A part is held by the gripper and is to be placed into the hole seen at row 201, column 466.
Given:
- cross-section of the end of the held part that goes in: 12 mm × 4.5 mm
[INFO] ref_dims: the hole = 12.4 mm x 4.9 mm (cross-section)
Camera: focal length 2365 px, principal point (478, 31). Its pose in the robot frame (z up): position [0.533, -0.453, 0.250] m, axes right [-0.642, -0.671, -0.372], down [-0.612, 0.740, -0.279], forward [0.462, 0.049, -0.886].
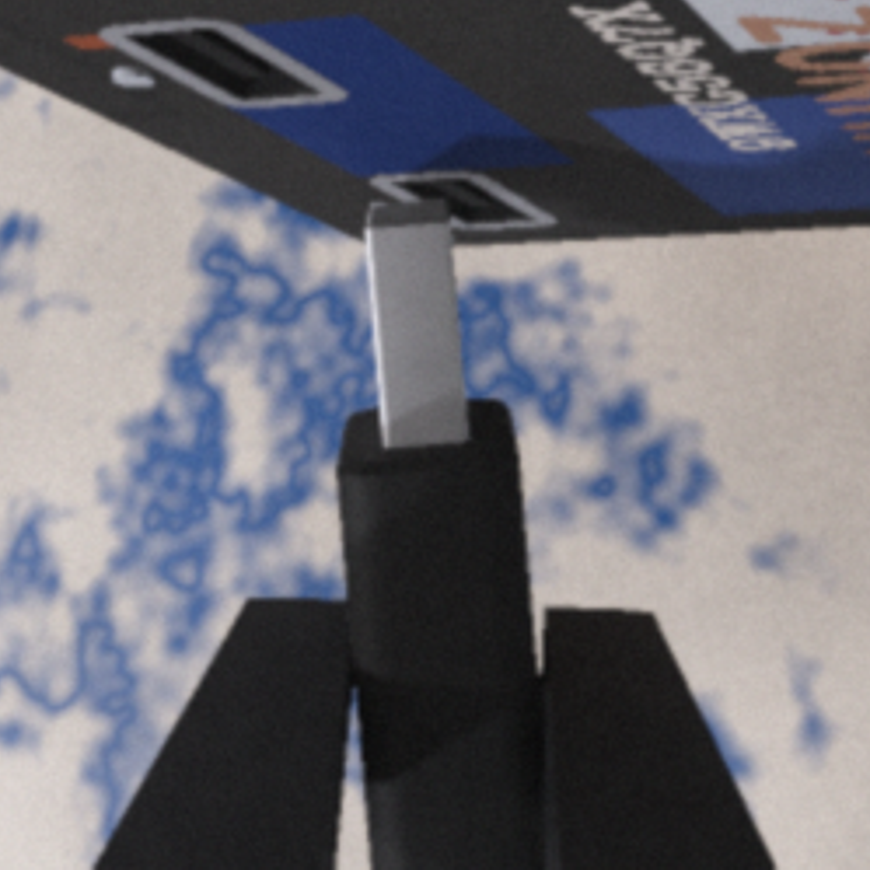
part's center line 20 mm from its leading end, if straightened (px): (392, 584)
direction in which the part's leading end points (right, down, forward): [-0.09, -1.00, -0.02]
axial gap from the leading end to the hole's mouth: 3.4 mm
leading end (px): (408, 210)
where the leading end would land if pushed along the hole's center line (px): (410, 150)
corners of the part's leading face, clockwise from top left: (369, 204), (448, 197), (450, 217), (364, 225)
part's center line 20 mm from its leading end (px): (439, 572)

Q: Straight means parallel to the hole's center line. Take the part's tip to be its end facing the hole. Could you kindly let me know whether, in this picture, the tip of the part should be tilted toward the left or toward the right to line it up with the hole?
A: The tip should be tilted toward the right.

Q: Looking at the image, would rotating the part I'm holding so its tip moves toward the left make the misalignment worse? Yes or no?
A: Yes

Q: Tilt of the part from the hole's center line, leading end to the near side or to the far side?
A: near side

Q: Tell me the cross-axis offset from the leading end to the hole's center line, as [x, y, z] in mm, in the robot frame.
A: [1.3, 1.3, -12.7]

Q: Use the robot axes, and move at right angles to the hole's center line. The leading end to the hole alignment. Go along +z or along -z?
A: -z

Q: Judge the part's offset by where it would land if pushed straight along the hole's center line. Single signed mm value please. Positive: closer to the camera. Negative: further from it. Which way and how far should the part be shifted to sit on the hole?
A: -12.3

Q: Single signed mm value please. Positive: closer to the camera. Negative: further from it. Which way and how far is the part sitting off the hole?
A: 12.3

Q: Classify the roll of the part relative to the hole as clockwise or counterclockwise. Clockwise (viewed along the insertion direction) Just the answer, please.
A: clockwise

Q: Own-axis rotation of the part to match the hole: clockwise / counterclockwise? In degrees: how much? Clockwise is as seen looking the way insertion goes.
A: 23° counterclockwise

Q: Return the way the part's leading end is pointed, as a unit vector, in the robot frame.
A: [0.66, -0.68, 0.33]
